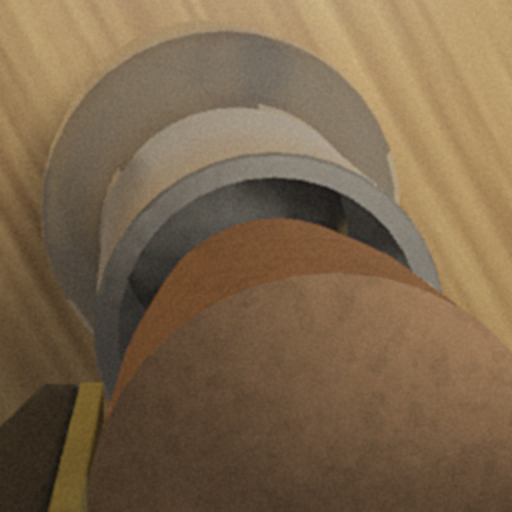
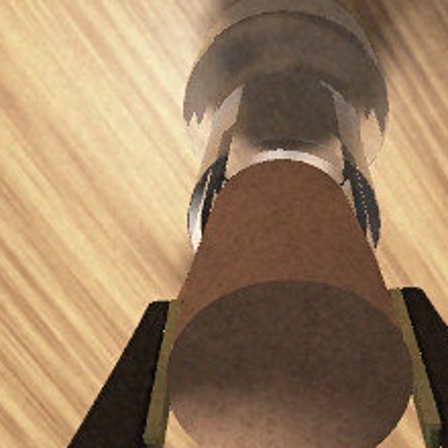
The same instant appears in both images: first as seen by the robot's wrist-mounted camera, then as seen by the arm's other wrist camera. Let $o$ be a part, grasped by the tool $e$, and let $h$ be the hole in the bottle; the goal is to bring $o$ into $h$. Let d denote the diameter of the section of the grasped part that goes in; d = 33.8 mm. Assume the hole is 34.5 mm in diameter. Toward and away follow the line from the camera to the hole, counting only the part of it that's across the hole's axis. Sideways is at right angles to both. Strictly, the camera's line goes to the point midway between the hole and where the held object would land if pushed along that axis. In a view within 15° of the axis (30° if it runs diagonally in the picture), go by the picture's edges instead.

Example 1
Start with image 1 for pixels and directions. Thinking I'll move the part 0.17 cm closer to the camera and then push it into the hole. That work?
No. Tilt the part's tail end 3° farther from the camera, pivoting on its leading end. Then make that move, and slide it straight in.
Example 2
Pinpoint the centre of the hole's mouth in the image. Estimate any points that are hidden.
(271, 328)
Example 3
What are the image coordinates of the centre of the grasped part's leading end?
(275, 346)
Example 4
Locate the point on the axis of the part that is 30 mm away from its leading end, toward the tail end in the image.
(311, 455)
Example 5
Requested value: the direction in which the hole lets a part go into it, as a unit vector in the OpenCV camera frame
[-0.08, -0.07, 0.99]
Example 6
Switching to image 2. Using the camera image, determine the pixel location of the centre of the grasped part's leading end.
(281, 221)
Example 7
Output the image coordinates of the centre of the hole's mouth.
(283, 226)
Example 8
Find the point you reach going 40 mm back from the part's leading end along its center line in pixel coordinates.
(289, 377)
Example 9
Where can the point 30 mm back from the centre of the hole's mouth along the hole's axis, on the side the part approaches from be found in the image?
(281, 326)
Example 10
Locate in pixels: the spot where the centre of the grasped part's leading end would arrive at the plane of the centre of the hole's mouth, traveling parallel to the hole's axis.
(281, 219)
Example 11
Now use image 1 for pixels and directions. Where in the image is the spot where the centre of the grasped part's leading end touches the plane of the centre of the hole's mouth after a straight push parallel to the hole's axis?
(274, 343)
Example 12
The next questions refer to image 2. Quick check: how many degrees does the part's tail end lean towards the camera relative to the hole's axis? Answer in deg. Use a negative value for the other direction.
-2
